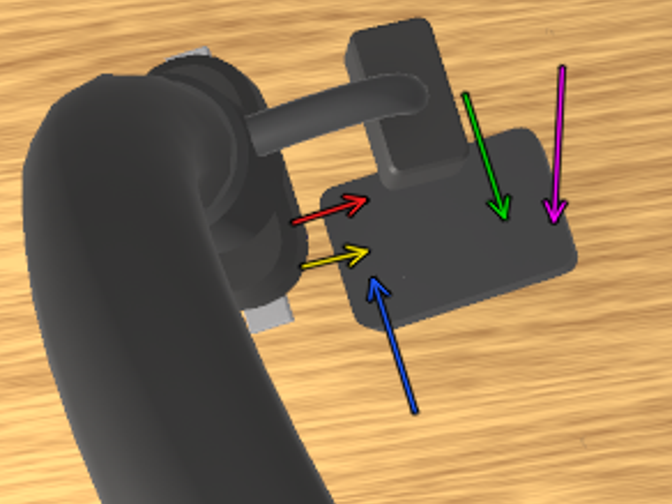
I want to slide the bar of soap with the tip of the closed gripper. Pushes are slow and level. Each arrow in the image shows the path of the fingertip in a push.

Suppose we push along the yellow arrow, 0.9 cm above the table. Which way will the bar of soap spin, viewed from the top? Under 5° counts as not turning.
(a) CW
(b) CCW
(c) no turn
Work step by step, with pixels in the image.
The push goes from (302, 266) to (366, 251).
In the image, it goes mostly right.
The center of mass is at (450, 231).
The push's line passes through the center of mass.
Pushing right, through the center of mass, slides it with almost no turn.
Answer: c
